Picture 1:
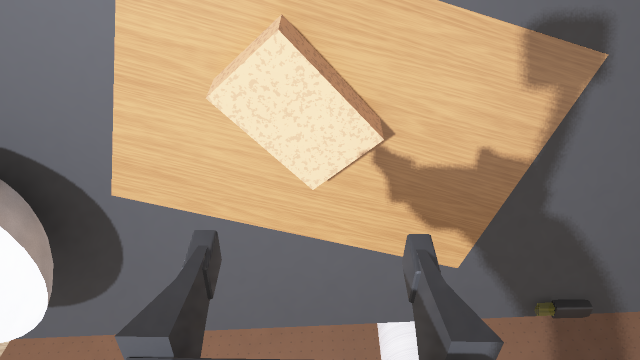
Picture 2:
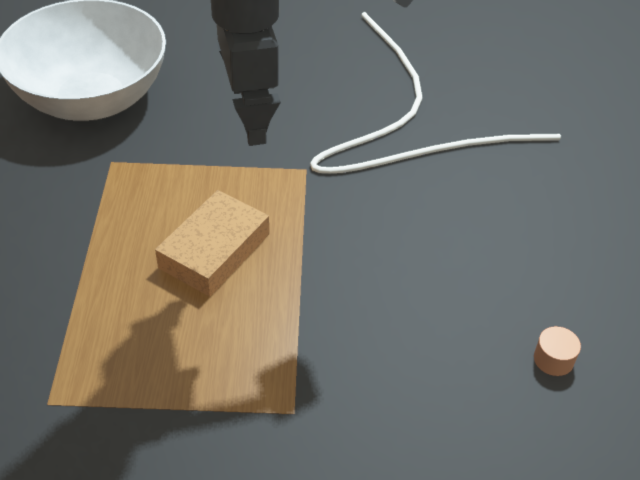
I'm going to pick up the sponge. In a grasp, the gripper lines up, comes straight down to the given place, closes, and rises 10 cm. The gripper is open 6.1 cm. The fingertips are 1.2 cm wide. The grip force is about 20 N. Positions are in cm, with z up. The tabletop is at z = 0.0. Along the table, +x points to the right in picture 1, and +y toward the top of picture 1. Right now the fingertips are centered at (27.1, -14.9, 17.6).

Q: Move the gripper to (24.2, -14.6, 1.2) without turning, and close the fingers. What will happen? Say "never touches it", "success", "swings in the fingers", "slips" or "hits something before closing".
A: hits something before closing

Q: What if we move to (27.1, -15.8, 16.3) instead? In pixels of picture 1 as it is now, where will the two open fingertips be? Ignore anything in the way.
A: (229, 238) and (396, 241)

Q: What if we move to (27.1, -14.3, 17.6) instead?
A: (217, 234) and (405, 237)
